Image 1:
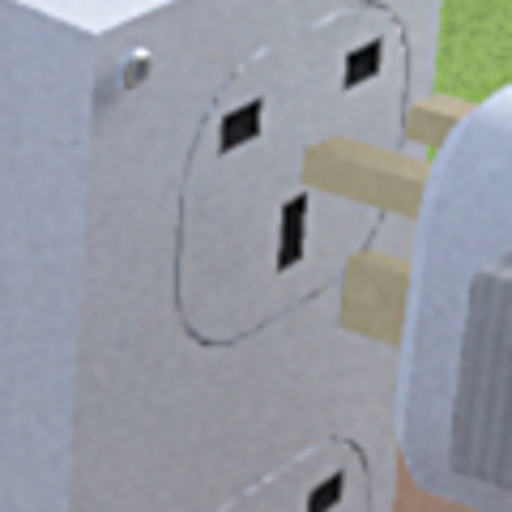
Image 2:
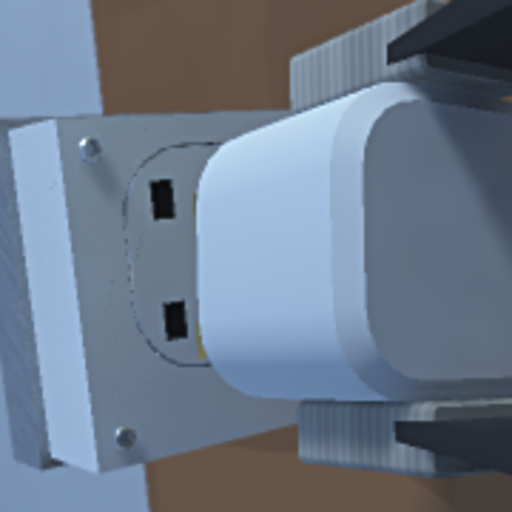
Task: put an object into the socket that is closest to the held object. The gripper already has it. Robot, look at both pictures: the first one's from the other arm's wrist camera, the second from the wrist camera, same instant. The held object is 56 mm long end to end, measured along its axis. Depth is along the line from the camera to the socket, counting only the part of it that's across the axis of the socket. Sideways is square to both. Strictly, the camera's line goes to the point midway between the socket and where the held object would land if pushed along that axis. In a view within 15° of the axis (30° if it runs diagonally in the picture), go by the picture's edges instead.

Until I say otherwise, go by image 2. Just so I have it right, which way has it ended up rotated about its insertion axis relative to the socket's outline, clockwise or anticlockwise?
Clockwise
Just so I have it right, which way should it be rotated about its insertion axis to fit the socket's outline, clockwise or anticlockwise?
Anticlockwise
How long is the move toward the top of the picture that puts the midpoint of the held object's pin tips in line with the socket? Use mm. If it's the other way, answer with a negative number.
+4.1
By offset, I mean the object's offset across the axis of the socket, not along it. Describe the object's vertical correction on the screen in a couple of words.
Move it up
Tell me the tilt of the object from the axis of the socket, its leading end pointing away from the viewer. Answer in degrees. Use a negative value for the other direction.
+3
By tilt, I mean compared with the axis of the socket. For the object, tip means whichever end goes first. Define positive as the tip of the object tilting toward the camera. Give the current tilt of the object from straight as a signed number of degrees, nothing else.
-3
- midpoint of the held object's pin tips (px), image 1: (358, 220)
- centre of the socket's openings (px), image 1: (297, 171)
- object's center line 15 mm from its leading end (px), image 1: (478, 257)
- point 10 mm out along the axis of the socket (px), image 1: (368, 202)
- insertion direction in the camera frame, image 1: [-0.82, -0.23, 0.53]
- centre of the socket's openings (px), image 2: (212, 255)
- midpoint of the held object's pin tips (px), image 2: (250, 277)
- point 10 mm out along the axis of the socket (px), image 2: (243, 254)
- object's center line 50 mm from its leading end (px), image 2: (441, 248)
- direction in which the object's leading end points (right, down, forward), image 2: [-0.55, 0.01, 0.83]
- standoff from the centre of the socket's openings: 11.7 mm
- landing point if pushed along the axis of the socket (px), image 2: (214, 277)
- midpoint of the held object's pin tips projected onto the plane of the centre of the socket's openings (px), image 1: (274, 183)
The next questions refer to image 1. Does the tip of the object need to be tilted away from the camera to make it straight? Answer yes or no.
yes
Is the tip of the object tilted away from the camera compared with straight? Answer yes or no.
no
